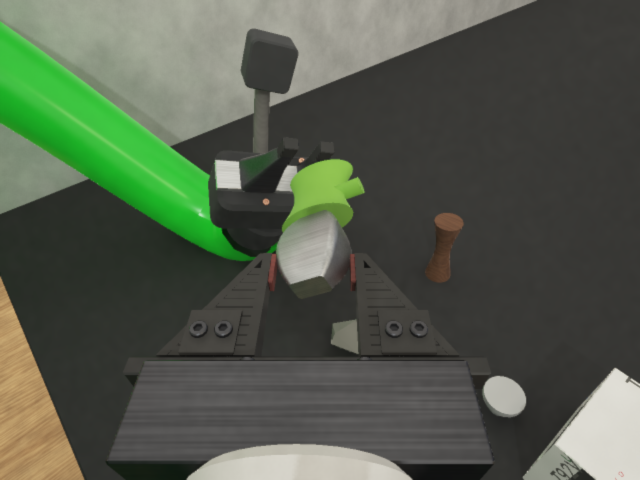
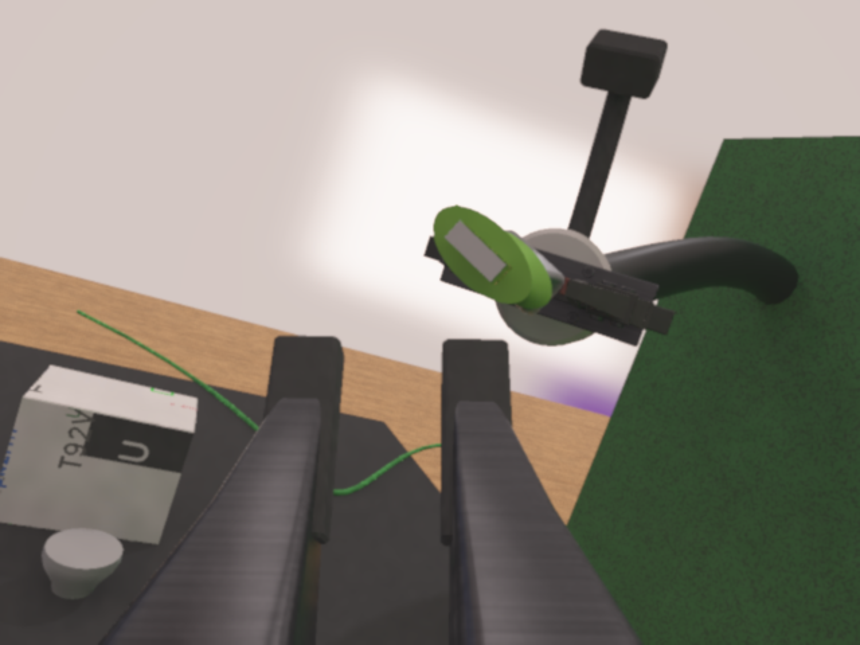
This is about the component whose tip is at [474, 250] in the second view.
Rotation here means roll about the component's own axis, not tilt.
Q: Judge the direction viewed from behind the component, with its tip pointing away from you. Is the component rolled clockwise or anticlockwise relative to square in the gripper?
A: Anticlockwise

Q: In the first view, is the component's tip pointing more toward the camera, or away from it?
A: Away

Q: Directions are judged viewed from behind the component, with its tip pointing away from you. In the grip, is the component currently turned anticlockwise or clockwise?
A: Anticlockwise
